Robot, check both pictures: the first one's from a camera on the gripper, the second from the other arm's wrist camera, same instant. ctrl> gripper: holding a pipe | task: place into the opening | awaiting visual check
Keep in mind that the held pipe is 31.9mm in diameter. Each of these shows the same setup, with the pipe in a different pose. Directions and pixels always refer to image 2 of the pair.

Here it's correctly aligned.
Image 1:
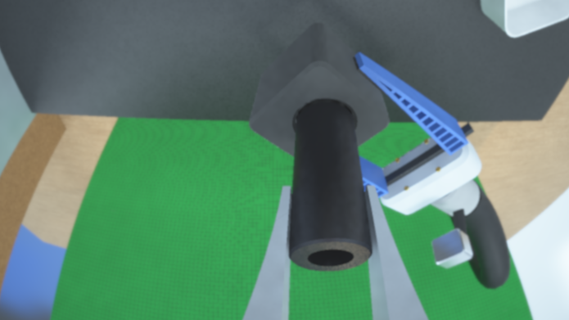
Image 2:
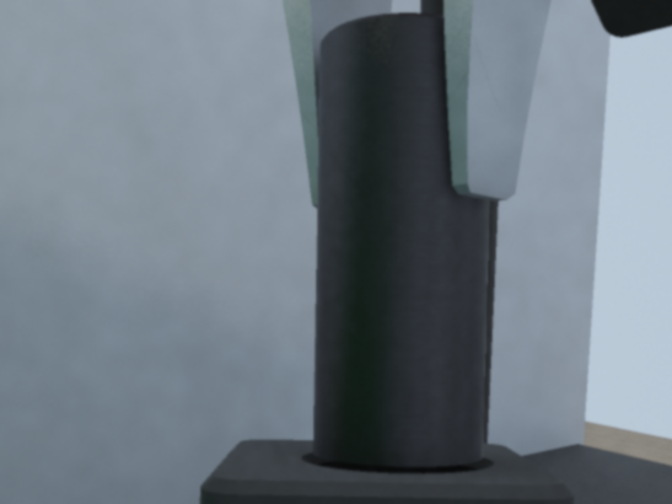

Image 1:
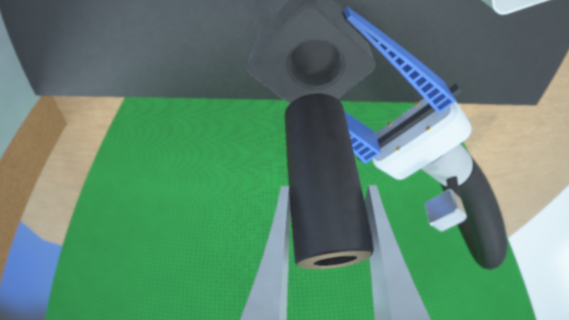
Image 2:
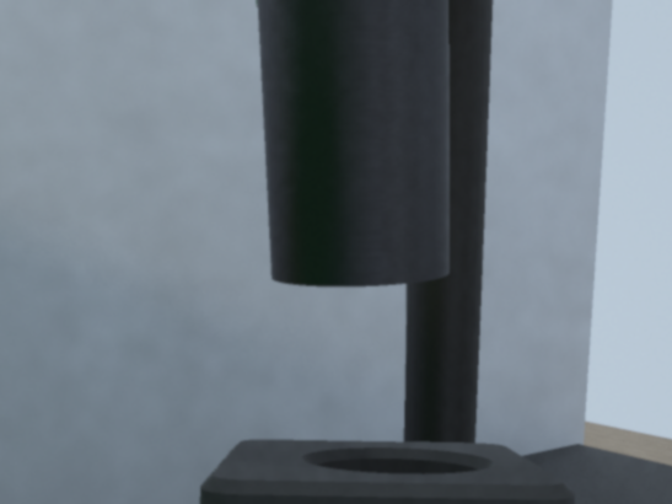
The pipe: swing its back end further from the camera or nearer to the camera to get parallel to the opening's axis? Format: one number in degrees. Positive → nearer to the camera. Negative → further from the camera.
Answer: -12

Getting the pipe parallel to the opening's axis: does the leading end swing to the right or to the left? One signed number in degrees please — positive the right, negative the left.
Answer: -2

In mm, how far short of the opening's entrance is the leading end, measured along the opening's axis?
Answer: 34.2 mm
